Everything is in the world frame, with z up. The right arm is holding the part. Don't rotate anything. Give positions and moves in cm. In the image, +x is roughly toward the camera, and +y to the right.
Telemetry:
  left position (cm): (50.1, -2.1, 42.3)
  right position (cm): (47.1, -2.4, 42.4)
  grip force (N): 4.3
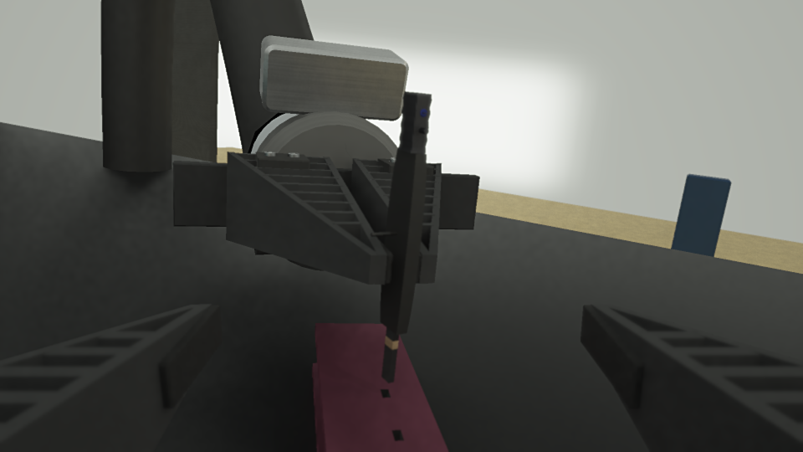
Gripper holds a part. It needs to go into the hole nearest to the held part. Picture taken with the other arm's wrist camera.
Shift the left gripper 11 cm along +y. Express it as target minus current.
(0.0, 11.0, 0.0)
